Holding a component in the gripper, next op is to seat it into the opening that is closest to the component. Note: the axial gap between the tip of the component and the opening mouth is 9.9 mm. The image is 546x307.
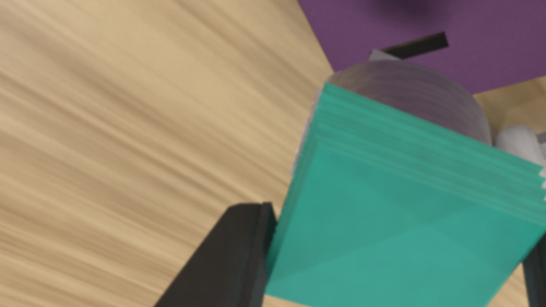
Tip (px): (408, 71)
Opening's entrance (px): (409, 49)
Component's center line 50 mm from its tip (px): (397, 236)
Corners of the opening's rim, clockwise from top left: (369, 52), (444, 31), (449, 46), (375, 67)
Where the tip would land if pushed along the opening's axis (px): (407, 43)

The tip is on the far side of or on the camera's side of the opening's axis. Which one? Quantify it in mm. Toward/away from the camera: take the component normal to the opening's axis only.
Camera's side, 1.7 mm

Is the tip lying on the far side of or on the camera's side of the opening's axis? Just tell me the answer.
Camera's side

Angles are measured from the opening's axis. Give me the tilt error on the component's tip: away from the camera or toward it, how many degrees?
Away from the camera, 11°

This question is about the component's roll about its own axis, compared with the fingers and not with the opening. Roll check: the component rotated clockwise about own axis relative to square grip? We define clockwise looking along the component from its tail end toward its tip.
Yes

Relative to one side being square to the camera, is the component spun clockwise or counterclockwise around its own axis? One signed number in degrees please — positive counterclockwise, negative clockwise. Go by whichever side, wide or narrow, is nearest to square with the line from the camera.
-19

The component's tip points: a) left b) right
b

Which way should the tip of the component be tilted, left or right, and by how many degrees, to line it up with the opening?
Left, 2 degrees

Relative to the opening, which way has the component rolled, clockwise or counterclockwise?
Clockwise

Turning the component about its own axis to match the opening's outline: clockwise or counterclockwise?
Counterclockwise
